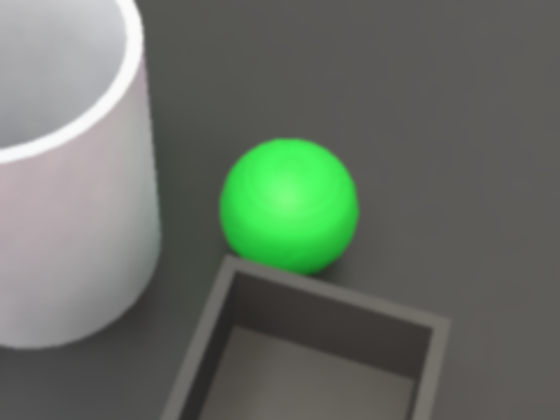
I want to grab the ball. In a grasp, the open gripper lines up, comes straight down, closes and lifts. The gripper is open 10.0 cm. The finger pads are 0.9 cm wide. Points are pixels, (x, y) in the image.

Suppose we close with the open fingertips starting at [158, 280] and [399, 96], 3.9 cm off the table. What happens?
It slips out of the fingers as they lift.
